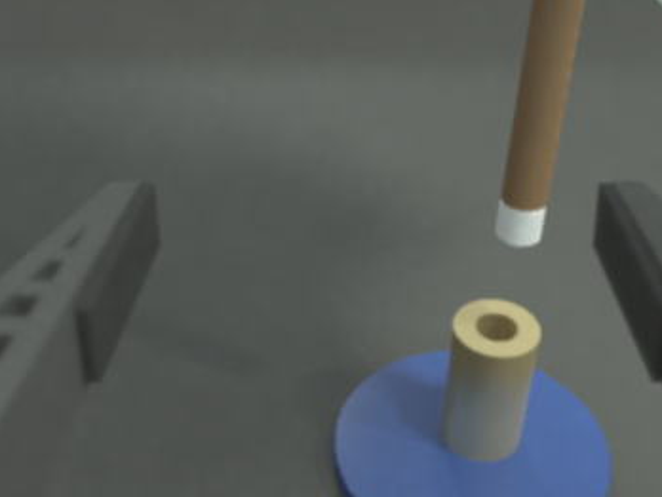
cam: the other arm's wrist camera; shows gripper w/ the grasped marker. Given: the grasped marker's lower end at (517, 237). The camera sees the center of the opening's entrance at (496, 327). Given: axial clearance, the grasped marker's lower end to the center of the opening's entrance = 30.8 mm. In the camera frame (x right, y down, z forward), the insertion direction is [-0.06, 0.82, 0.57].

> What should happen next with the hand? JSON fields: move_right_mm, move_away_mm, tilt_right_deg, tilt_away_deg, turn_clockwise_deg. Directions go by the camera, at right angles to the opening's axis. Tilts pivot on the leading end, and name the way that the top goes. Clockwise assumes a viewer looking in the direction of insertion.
{"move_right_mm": -1.3, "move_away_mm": -0.7, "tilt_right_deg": 0, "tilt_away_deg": -4, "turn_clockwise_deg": 0}
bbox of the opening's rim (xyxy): [475, 313, 518, 341]
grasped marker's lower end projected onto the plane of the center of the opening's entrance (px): (501, 326)
